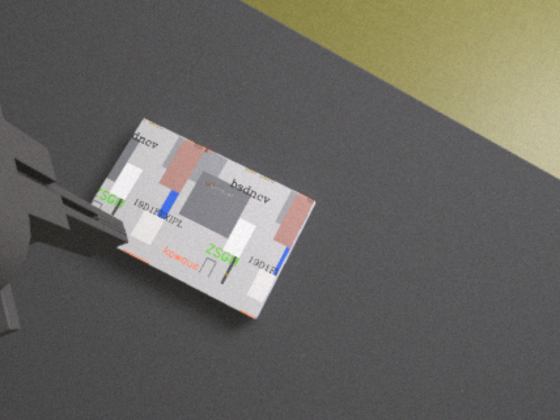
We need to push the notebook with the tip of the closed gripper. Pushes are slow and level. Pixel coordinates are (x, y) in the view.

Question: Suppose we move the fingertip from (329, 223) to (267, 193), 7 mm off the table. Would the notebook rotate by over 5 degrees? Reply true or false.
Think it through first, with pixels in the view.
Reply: In the view, it goes mostly left.
The center of mass is at (198, 215).
The push's line passes above the center of mass.
Pushing left, above the center of mass, turns it counterclockwise.
Answer: true
